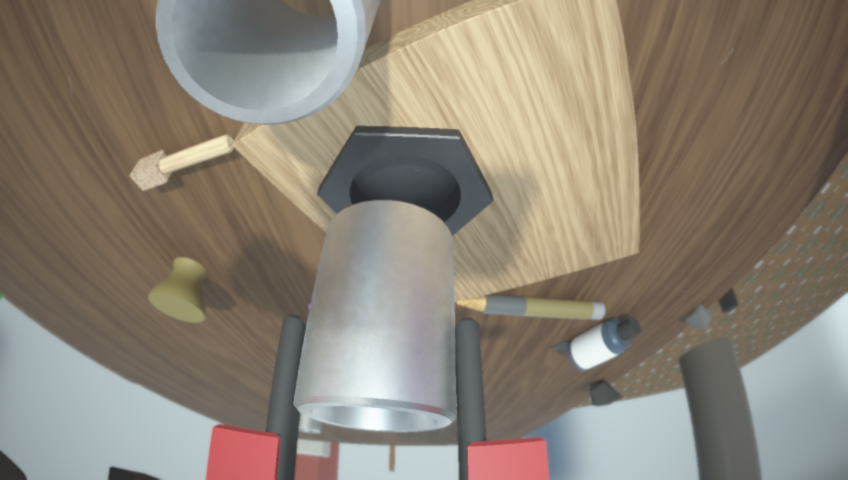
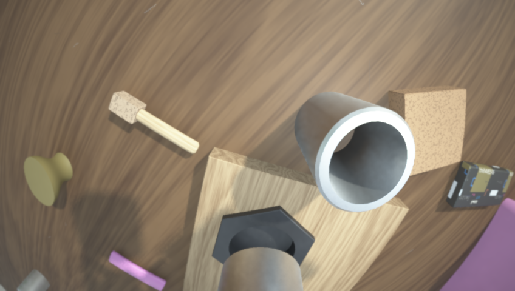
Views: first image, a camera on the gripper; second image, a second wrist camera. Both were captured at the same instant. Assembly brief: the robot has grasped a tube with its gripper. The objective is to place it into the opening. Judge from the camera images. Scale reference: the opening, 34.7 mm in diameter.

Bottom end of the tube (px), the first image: (389, 244)
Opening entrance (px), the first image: (405, 197)
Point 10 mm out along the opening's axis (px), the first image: (404, 222)
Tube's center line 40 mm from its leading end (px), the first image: (376, 392)
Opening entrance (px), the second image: (261, 251)
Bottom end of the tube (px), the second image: (261, 274)
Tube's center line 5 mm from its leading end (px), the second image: (260, 283)
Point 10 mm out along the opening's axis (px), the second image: (261, 264)
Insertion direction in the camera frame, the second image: [0.03, -0.31, 0.95]
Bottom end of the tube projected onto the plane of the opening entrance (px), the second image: (261, 244)
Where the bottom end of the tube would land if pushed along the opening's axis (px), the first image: (392, 190)
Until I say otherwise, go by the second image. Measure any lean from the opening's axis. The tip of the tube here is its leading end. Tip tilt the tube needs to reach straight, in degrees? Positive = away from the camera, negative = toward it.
-2°
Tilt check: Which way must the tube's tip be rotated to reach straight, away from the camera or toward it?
The tip must be rotated 2° toward the camera.
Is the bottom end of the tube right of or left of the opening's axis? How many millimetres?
Left, 0.2 mm
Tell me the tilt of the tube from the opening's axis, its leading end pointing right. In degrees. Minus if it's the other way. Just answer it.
1
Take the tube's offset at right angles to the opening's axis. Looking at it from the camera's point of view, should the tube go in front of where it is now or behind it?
behind
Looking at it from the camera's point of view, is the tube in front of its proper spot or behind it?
front
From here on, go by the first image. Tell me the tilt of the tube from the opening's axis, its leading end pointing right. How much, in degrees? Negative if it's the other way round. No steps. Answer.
2
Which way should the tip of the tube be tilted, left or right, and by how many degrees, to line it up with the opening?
Left, 2 degrees
